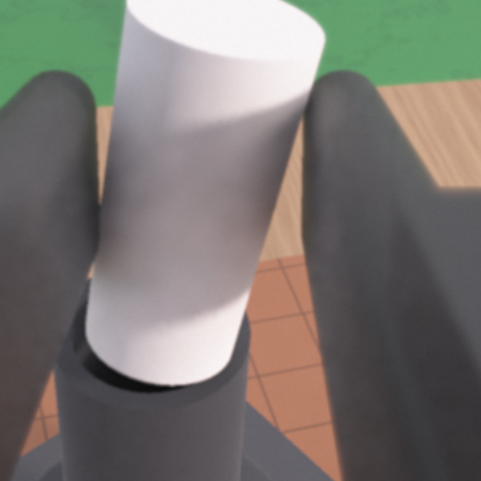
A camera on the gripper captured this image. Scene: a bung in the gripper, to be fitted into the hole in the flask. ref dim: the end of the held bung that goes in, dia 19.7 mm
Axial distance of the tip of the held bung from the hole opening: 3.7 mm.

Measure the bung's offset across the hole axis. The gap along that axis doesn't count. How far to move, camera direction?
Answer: 4.1 mm away from the camera.

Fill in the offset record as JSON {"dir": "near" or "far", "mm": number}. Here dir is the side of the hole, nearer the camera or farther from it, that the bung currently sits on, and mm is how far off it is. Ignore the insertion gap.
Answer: {"dir": "near", "mm": 4.1}

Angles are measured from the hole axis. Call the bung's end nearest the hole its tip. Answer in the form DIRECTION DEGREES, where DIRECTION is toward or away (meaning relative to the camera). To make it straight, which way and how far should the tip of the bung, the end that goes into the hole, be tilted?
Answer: away 10

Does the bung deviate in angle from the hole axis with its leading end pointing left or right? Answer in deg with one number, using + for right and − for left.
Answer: -10

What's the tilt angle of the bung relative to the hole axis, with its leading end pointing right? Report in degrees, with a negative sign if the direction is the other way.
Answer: -10

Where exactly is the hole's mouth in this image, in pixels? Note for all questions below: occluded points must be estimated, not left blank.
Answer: [151, 331]

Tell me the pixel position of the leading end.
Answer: [159, 335]

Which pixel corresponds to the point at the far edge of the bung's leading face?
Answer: [157, 292]

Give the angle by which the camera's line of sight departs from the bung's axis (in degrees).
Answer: 53°

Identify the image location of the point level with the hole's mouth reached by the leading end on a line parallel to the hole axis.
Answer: [159, 355]
